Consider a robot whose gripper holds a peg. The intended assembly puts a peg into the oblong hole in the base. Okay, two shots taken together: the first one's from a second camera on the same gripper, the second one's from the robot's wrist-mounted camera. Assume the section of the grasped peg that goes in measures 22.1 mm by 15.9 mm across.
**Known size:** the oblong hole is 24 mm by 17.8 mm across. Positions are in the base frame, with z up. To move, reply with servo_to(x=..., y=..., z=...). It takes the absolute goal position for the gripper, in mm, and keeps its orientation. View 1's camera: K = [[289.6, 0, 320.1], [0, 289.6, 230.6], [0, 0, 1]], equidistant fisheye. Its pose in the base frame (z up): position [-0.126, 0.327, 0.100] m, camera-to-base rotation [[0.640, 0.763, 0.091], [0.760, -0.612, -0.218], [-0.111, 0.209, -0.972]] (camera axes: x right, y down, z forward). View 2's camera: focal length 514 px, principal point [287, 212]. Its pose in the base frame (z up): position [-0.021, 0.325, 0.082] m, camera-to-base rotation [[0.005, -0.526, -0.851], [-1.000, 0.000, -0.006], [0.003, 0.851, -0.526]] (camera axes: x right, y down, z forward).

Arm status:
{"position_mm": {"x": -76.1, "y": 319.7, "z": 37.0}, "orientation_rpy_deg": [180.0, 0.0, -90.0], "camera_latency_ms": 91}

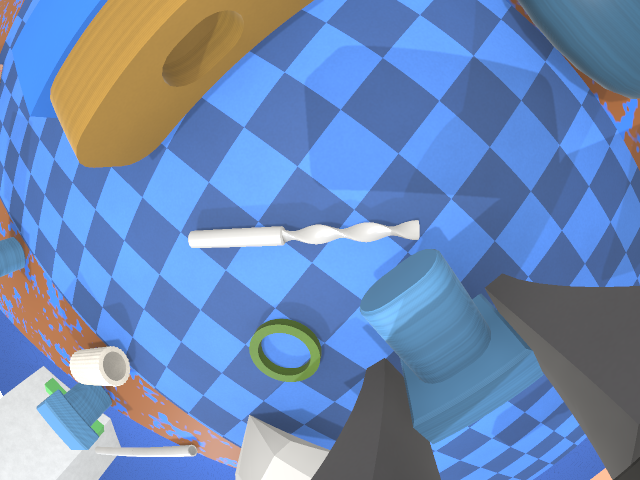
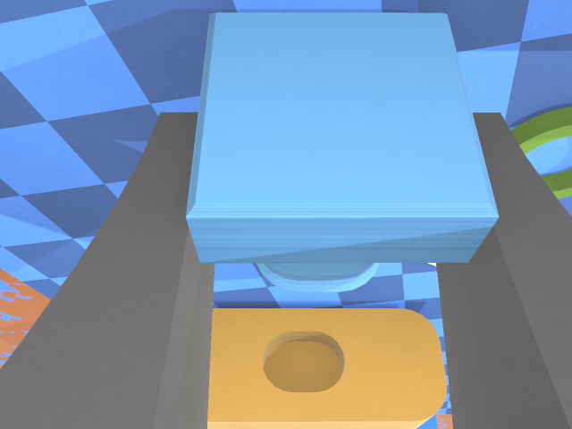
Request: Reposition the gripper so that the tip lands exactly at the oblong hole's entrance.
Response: servo_to(x=-145.7, y=319.9, z=36.6)
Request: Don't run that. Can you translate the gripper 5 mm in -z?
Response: servo_to(x=-76.1, y=319.7, z=32.0)
